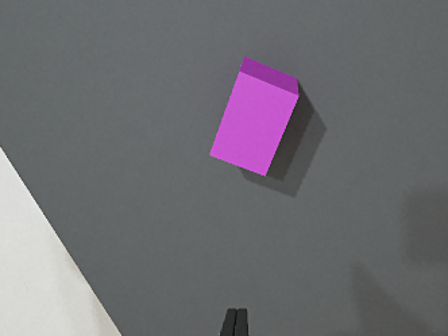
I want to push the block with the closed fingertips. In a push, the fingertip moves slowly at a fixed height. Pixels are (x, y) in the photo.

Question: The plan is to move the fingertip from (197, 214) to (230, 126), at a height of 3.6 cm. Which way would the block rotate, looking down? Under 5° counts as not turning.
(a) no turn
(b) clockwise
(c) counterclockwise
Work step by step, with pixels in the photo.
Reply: In the photo, it goes mostly up.
The center of mass is at (254, 115). Projected to the push's height, it's at (253, 123).
The push's line passes left of the center of mass.
Pushing up, left of the center of mass, turns it clockwise.
Answer: b
